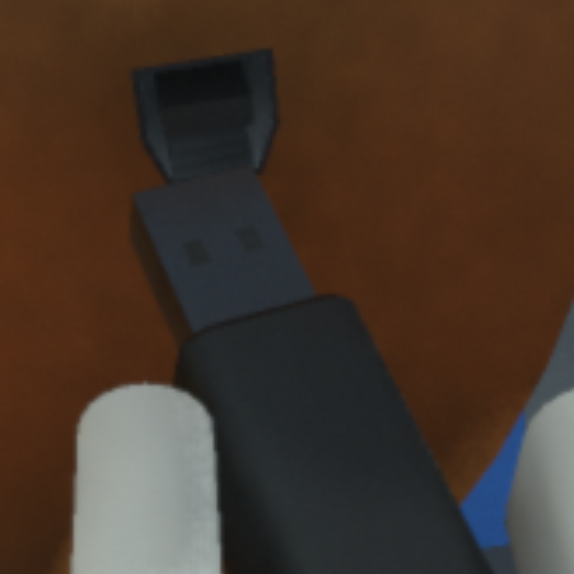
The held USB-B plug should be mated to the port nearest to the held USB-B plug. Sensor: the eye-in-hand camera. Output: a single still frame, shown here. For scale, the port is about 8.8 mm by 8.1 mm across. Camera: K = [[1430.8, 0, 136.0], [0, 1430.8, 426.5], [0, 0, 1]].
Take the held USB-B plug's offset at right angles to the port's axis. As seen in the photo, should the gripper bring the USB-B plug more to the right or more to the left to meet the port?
It should bring it more to the right.

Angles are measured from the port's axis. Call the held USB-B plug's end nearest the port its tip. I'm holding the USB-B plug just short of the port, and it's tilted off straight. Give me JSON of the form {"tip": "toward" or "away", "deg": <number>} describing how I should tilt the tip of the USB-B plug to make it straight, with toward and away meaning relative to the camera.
{"tip": "away", "deg": 30}

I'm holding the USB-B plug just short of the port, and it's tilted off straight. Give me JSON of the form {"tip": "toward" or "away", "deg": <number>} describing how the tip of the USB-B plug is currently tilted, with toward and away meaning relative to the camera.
{"tip": "toward", "deg": 30}

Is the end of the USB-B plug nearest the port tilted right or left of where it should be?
left

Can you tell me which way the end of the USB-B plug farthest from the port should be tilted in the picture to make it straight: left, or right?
Left

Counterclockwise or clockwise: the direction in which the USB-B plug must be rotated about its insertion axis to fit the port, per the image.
counterclockwise

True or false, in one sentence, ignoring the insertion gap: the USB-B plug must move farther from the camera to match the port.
False, it must not move farther from the camera.

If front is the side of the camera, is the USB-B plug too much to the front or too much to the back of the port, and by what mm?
Too much to the back, 1.9 mm.

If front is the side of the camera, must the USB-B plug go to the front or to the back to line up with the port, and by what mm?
To the front, 1.9 mm.
